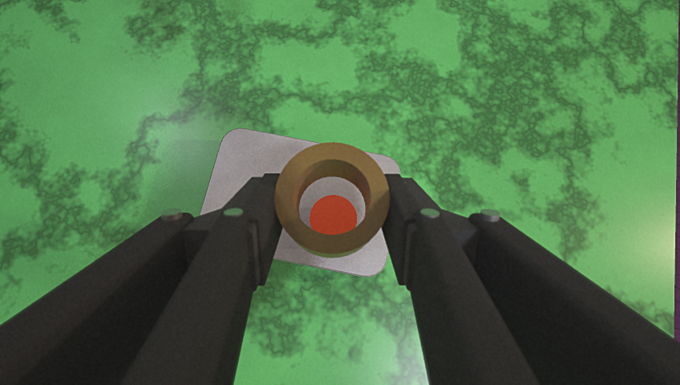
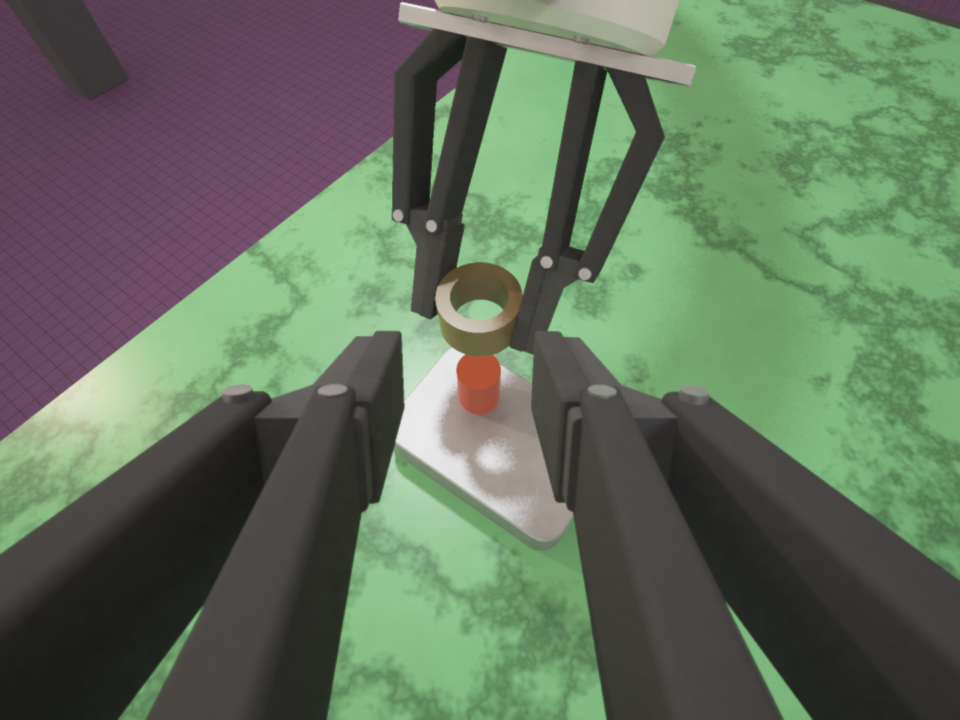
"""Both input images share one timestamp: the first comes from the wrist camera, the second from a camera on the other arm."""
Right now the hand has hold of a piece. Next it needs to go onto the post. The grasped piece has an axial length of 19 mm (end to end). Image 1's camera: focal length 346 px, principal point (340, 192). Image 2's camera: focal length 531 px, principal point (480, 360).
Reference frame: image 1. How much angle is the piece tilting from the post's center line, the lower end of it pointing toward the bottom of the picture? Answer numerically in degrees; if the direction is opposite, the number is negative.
1
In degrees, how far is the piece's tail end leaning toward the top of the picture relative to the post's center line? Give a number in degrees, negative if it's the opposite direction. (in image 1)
1
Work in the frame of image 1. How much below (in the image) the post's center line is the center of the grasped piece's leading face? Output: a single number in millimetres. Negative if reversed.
2.6
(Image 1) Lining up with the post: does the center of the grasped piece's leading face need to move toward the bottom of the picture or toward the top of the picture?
Up
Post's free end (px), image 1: (333, 218)
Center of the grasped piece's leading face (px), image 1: (332, 208)
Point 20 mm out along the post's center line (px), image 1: (333, 210)
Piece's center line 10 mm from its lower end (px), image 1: (332, 202)
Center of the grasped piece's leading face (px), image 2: (480, 322)
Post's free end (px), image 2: (478, 369)
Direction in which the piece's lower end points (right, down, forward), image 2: [0.02, 0.50, 0.87]
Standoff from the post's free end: 38.7 mm
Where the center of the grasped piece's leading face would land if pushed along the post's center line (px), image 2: (480, 365)
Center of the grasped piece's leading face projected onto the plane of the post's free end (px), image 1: (332, 223)
